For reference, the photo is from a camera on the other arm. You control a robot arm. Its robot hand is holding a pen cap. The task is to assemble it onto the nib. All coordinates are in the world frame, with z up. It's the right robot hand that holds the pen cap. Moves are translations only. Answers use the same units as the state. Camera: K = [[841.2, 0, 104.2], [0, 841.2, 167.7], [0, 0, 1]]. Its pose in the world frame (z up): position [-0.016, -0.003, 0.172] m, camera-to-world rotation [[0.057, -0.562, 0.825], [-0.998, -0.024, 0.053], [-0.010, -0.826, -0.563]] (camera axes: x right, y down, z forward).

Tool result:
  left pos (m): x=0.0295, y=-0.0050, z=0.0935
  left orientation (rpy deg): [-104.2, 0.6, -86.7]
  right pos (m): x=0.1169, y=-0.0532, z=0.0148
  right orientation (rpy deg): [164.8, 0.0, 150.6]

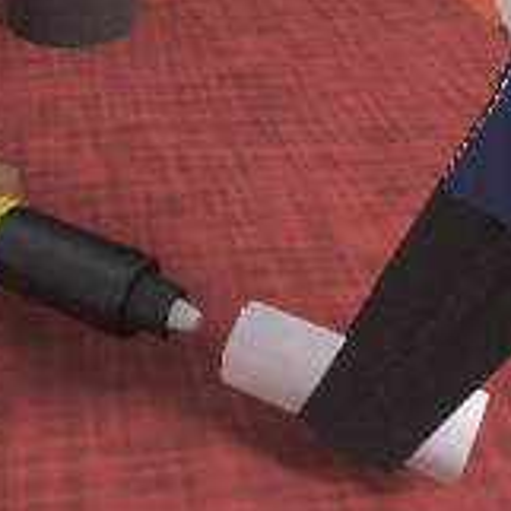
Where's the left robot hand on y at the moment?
-0.0050
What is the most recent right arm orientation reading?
[164.8, 0.0, 150.6]
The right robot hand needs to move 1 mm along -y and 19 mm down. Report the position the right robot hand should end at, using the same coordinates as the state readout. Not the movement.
x=0.1169, y=-0.0542, z=-0.0042
